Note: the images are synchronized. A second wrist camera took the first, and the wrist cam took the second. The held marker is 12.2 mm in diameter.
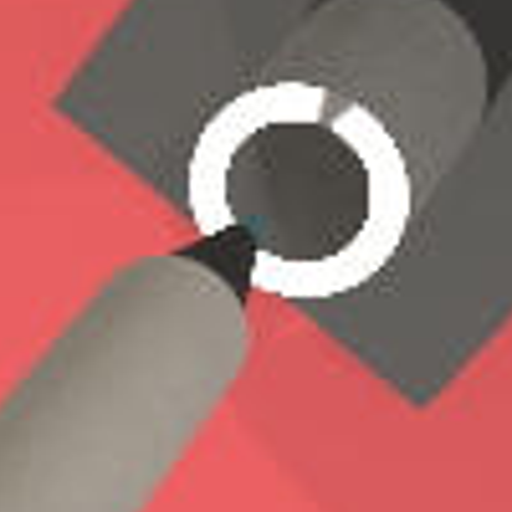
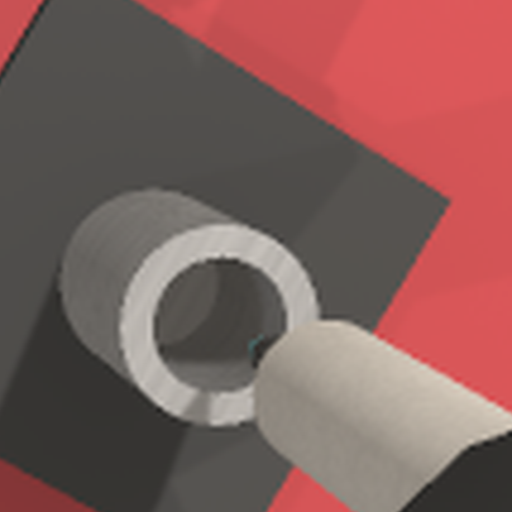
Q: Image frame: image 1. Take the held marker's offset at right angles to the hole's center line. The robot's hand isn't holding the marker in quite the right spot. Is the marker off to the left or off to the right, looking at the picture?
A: It's off to the left.
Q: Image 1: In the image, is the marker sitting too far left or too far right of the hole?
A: Left
